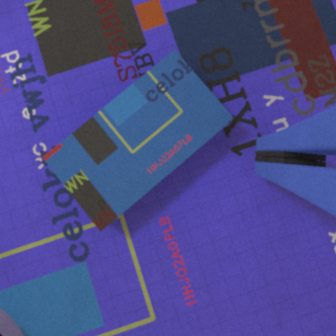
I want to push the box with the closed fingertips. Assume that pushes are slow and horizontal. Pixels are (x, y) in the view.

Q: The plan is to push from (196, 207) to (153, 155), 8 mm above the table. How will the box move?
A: It slides along with almost no turn.
